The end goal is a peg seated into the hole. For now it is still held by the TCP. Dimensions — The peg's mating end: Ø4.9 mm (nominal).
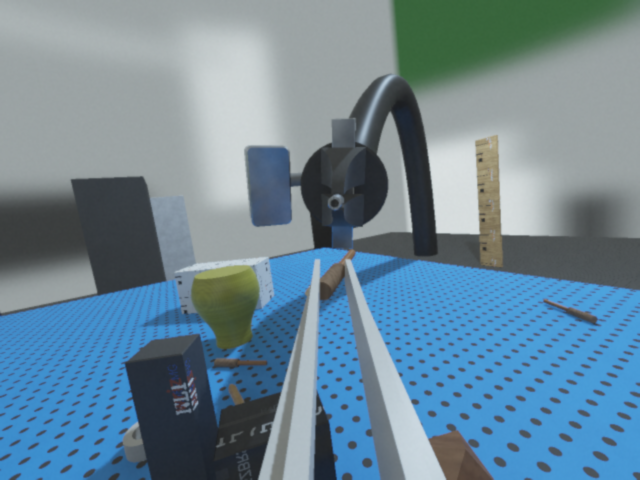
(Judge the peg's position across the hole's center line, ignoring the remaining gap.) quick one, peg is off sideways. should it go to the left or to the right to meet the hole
to the left

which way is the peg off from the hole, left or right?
right

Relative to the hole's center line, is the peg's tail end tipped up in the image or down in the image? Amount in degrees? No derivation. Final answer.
0°

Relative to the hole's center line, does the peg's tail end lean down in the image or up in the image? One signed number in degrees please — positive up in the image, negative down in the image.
0

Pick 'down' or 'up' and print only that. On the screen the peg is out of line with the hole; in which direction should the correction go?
up

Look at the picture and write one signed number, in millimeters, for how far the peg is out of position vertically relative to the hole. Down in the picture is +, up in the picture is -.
+29.9 mm

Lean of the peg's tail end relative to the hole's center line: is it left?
yes

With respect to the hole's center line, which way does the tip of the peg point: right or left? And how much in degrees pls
10° right

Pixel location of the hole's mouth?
[334, 203]

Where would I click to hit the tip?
[352, 253]

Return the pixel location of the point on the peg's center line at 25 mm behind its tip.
[342, 265]

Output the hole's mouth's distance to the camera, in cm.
16.1 cm

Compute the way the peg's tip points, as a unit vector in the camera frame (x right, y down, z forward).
[0.31, -0.23, 0.92]

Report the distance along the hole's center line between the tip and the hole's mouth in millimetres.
Hard to tell from nearly end-on: probably 0 to 7 mm. A look from the side would settle it.

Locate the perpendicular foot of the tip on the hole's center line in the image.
[334, 203]

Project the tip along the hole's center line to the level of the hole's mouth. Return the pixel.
[352, 251]
